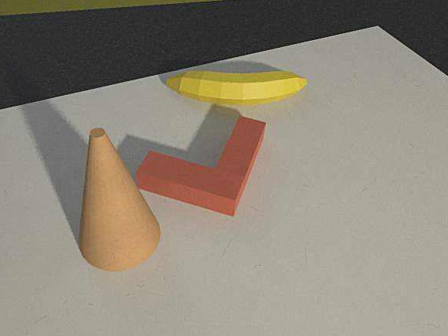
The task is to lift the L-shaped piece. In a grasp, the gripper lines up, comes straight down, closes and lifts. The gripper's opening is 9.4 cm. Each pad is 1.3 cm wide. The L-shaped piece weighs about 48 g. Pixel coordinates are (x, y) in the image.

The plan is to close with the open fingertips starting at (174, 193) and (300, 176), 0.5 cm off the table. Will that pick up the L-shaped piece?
No.
